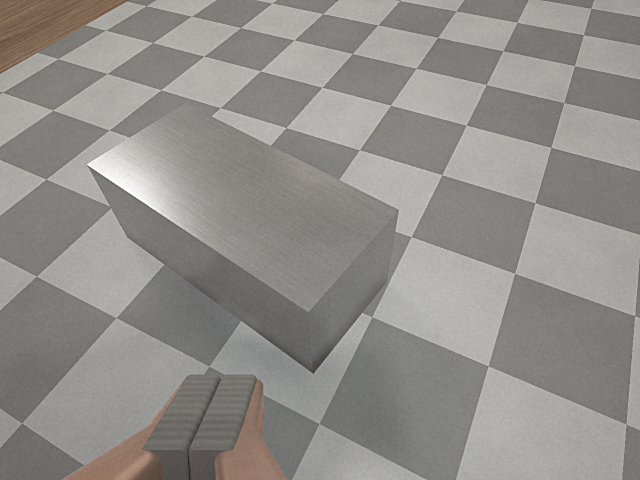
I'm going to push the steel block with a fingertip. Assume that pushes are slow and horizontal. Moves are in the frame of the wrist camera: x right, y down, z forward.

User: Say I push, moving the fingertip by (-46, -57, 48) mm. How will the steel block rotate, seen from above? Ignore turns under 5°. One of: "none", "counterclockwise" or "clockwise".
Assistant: clockwise

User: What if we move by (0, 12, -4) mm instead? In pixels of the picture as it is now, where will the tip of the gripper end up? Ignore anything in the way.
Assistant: (219, 447)
